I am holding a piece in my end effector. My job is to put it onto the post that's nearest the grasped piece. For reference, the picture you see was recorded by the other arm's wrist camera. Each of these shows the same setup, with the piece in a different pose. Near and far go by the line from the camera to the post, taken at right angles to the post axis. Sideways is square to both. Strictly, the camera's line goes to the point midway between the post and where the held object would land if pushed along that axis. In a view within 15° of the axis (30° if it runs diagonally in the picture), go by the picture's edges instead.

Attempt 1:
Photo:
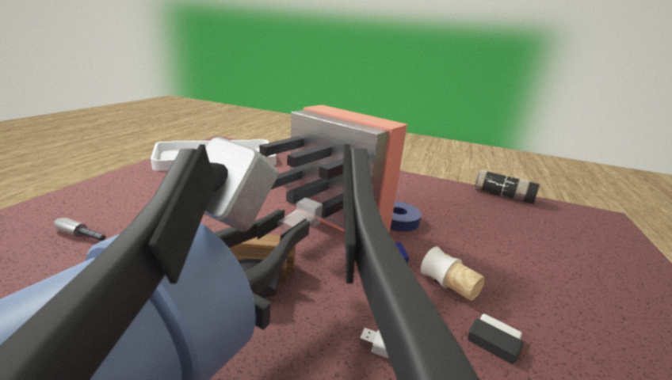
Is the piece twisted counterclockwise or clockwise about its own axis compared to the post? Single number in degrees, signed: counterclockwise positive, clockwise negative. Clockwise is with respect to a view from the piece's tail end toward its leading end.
-2
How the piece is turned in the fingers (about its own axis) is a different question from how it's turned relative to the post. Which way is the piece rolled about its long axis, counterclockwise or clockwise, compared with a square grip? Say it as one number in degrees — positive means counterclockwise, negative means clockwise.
0
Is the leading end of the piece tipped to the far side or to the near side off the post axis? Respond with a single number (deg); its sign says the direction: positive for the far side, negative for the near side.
6

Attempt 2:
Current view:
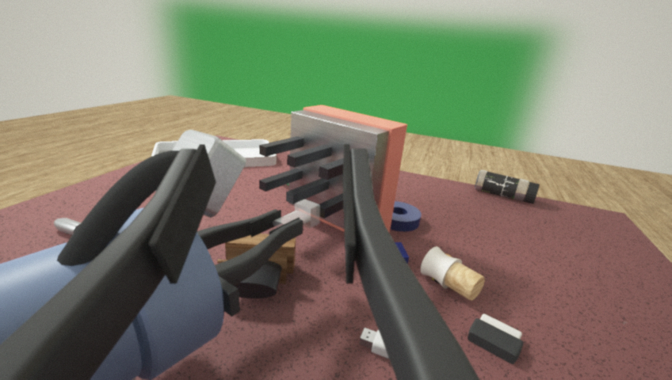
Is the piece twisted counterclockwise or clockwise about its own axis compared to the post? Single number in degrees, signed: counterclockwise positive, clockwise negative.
3
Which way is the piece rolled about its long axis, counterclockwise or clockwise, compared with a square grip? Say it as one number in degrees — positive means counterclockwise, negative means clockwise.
0
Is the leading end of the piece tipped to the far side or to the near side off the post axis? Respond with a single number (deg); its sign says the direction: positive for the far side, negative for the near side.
0

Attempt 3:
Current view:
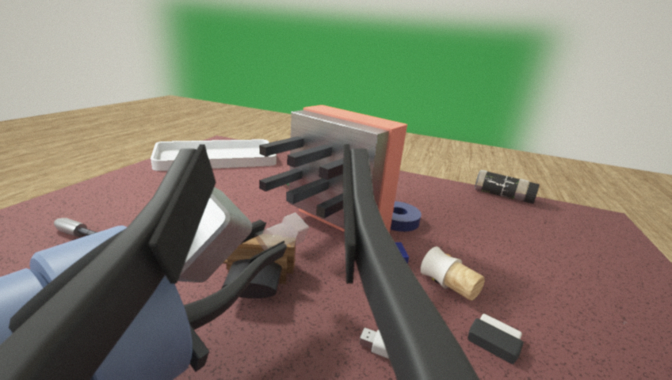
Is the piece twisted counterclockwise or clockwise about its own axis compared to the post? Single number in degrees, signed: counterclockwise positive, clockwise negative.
-21
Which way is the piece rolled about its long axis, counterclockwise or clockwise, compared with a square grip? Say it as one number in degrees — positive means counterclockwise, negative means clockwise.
0
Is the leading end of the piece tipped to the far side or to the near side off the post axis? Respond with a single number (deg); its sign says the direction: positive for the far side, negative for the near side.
-4

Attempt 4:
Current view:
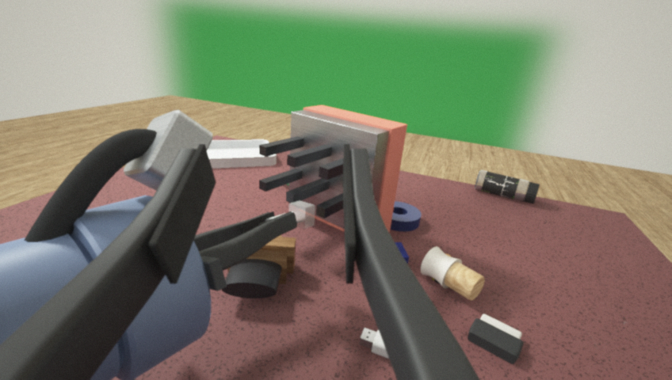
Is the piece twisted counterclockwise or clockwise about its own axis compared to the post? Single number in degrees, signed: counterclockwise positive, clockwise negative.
7
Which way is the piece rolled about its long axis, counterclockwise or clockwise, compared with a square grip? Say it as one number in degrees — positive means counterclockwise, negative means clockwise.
-13
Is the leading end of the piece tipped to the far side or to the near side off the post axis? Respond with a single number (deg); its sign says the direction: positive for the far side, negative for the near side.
4

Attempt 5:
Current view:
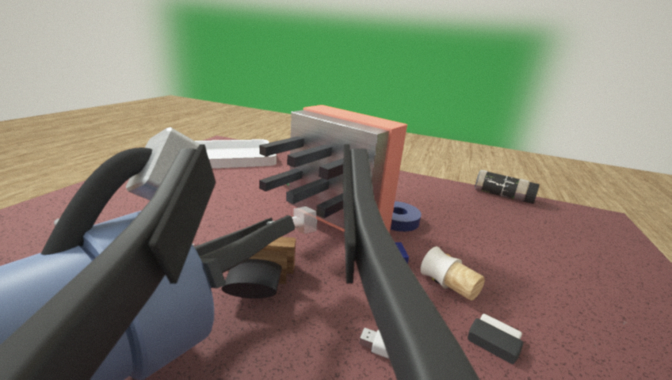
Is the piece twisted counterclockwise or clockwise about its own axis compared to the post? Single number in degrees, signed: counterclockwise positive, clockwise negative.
11
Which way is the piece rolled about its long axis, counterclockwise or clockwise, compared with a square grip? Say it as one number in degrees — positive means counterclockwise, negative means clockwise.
-17
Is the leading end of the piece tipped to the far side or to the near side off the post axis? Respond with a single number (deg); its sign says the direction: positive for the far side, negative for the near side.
-14

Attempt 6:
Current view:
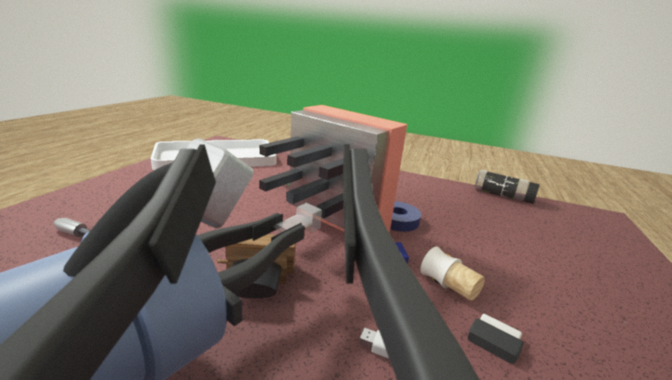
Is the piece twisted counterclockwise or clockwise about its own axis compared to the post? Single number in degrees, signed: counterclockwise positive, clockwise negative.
0
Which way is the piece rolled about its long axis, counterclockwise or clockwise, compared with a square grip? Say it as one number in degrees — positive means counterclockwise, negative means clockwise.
0
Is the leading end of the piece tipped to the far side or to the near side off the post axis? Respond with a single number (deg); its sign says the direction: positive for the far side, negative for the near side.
0

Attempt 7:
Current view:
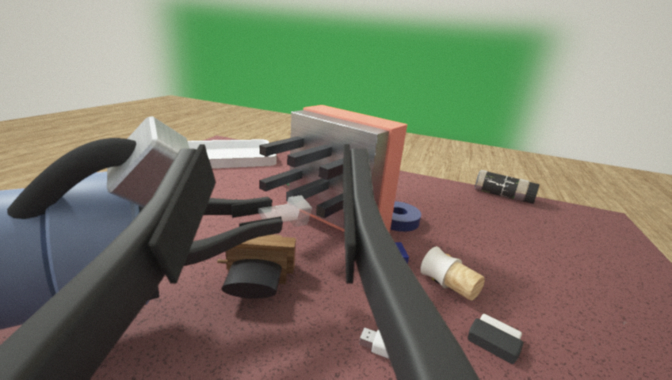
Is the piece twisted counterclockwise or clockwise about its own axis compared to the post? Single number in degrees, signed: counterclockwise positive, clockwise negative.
-12
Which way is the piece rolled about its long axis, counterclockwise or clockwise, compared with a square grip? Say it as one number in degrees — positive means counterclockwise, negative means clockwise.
2
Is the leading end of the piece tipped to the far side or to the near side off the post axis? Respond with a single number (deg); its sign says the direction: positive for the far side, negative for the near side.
-9

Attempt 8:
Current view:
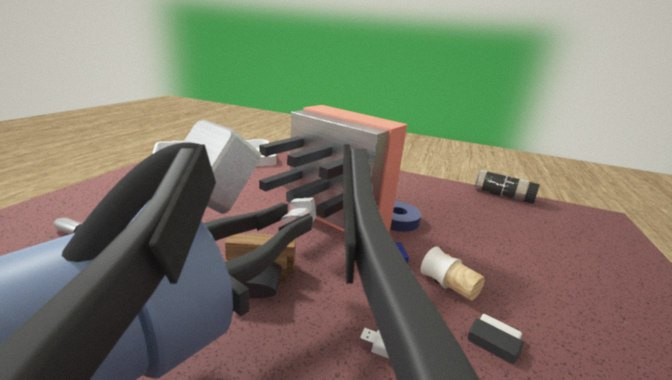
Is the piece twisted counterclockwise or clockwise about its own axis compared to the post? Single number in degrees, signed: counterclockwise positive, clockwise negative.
15
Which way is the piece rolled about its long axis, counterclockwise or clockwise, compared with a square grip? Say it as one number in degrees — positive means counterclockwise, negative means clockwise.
19
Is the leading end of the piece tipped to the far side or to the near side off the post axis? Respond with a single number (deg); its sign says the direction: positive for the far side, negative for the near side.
30
